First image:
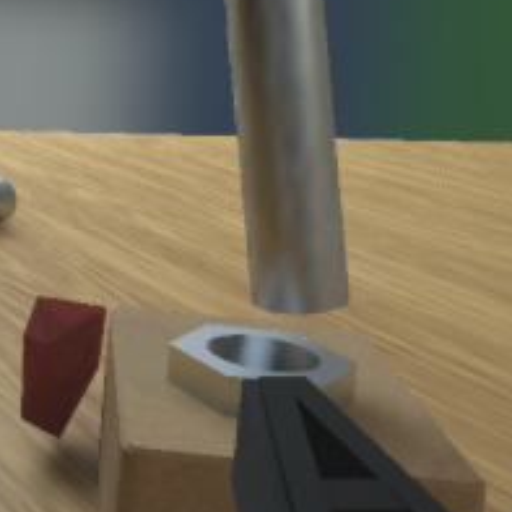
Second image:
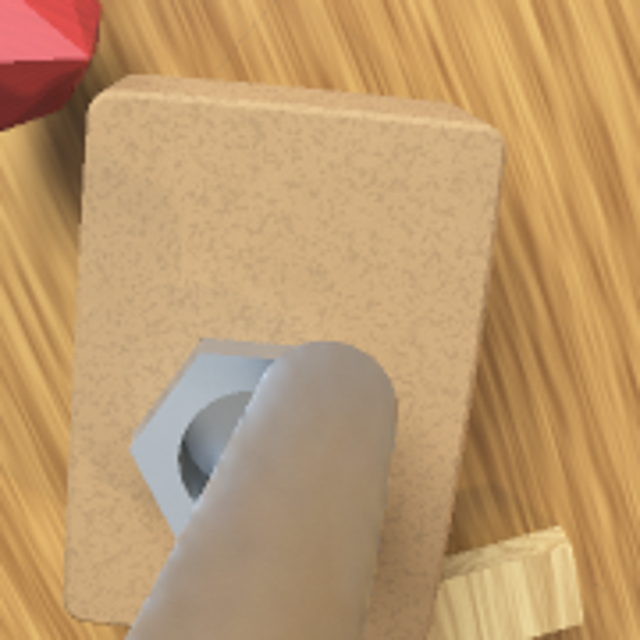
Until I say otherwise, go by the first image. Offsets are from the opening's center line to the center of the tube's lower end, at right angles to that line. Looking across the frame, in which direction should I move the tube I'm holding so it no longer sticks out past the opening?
To the left.
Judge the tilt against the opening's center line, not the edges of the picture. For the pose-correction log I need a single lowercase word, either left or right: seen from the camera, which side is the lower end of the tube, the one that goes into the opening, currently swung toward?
right
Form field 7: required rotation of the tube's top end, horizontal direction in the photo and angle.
Right, 9°
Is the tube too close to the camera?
No.
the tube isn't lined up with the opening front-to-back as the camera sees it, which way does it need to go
forward, toward the camera
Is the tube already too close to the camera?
No
